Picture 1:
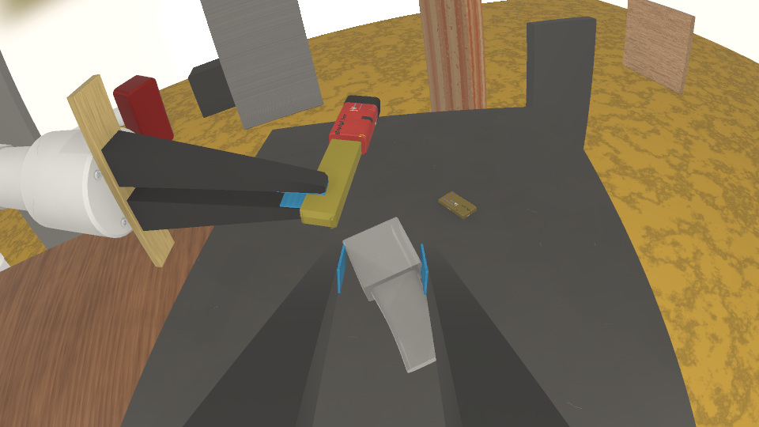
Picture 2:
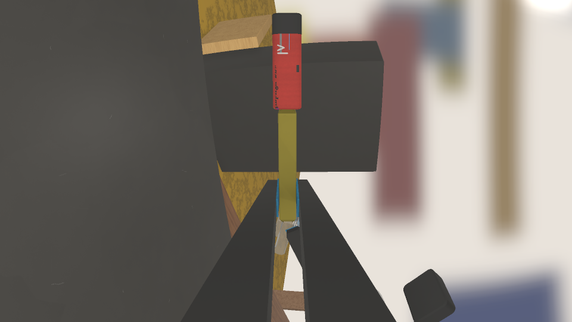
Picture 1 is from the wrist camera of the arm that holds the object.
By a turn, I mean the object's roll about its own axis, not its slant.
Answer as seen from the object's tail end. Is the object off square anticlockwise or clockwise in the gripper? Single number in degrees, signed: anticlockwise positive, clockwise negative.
9

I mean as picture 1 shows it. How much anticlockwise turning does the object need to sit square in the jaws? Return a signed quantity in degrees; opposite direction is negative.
-9

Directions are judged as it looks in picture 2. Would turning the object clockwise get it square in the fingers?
No
